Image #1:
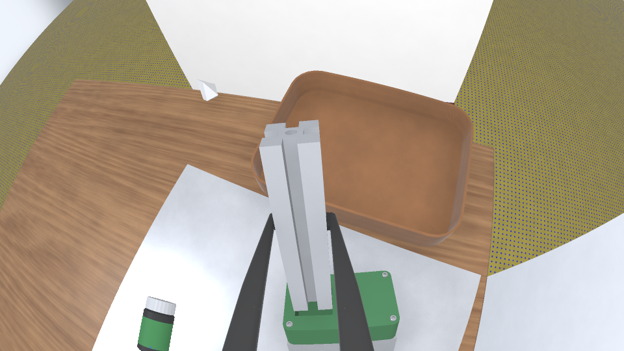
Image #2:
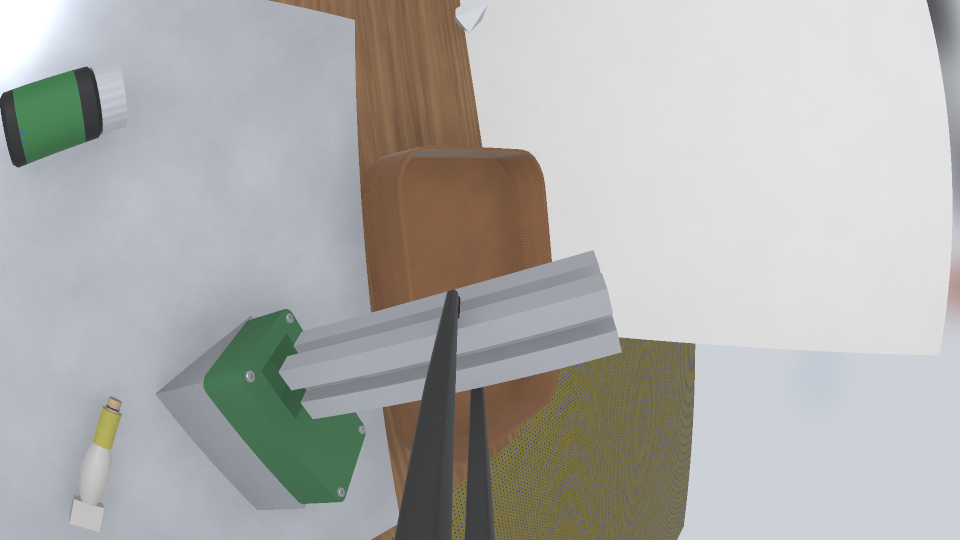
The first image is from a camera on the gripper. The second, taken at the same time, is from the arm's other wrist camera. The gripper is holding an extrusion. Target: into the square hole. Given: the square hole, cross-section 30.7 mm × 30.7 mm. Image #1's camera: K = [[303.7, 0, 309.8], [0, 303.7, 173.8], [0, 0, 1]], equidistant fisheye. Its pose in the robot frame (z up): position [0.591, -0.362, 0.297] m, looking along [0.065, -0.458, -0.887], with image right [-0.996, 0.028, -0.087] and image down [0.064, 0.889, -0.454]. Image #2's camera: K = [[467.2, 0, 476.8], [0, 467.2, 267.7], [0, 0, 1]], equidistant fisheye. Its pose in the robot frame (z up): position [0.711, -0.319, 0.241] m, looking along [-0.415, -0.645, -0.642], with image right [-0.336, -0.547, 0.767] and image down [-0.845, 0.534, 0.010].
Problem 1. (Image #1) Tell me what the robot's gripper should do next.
Move the extrusion 2.5 mm further from the camera. Then guide it straight in.
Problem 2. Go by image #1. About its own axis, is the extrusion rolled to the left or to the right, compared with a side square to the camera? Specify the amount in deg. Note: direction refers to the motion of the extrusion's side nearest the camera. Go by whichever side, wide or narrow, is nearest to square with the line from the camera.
left, 6°
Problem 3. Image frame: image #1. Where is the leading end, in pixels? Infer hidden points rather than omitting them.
[312, 295]
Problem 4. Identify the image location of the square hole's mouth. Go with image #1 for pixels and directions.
[314, 300]
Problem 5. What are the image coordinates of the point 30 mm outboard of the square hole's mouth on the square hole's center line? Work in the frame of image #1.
[310, 278]
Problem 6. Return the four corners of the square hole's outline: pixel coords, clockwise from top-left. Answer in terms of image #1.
[296, 286], [331, 285], [332, 314], [294, 315]
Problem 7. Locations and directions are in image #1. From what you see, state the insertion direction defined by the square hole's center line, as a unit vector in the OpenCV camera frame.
[0.09, 0.85, 0.51]
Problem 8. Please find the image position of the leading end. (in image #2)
[306, 374]
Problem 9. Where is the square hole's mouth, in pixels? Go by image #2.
[290, 375]
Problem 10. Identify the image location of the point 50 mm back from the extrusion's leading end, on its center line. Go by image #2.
[399, 354]
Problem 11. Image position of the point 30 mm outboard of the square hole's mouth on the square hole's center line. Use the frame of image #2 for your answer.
[340, 364]
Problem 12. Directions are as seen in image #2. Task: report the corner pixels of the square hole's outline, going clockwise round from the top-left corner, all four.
[286, 332], [316, 378], [295, 419], [261, 371]
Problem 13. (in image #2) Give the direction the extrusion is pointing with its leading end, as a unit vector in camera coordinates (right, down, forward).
[-0.94, 0.27, 0.21]
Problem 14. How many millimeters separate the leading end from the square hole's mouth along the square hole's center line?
11.2 mm
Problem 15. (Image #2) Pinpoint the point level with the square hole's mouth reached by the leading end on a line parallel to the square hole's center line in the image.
[288, 378]
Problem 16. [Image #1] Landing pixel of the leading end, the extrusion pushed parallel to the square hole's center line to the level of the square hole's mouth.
[314, 302]
